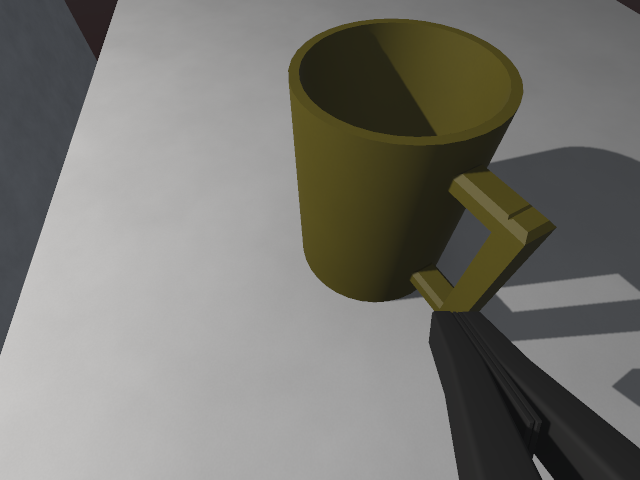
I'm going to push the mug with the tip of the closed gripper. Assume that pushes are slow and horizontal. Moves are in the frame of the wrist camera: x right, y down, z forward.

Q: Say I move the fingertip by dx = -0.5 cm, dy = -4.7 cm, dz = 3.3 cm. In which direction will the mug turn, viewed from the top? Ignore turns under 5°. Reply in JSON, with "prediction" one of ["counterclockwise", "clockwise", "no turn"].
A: {"prediction": "no turn"}

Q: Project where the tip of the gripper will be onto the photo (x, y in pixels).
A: [404, 169]

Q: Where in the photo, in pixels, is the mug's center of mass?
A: [387, 196]

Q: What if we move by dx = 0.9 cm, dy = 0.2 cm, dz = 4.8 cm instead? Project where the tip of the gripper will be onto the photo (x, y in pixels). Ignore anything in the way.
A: [430, 302]

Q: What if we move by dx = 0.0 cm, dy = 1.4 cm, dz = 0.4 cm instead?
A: [448, 377]
